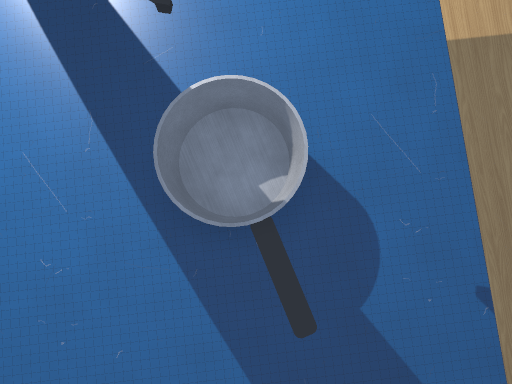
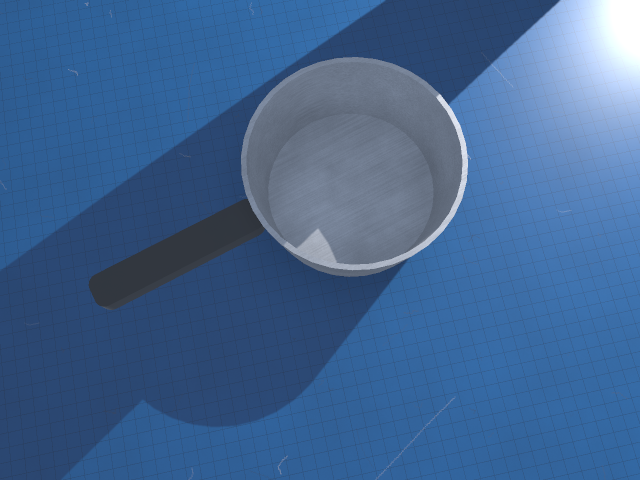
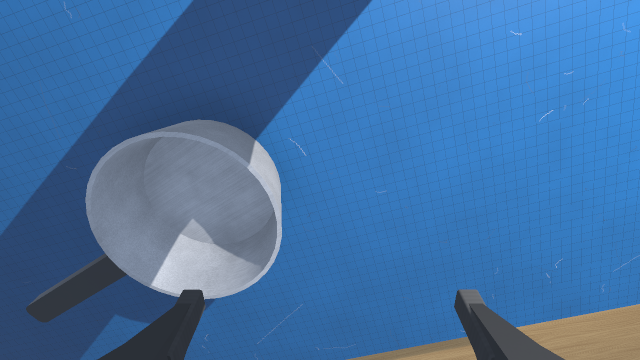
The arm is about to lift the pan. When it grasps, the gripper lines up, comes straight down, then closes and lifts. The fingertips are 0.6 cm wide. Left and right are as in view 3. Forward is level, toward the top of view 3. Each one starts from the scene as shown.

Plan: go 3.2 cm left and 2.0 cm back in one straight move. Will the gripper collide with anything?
No

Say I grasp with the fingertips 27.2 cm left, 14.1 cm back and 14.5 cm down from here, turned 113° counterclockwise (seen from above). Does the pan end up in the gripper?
No

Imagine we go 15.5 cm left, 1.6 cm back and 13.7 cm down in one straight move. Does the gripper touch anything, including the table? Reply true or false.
false
